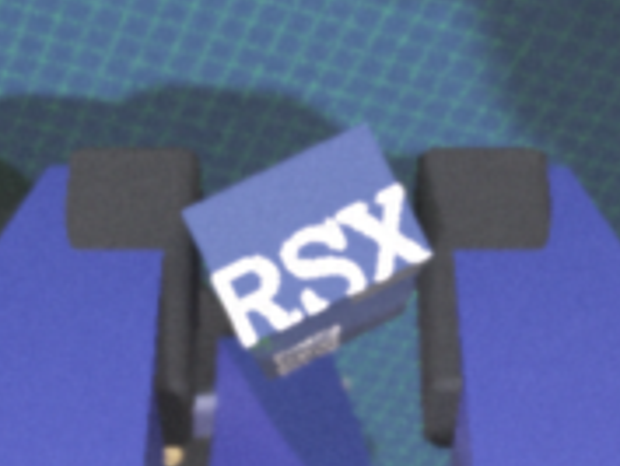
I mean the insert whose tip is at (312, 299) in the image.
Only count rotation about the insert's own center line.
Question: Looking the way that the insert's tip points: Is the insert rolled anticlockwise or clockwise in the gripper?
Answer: anticlockwise

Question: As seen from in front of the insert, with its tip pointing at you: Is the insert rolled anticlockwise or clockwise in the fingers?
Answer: clockwise

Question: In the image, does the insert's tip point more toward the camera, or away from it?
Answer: away

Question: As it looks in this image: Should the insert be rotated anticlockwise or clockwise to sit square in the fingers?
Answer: clockwise
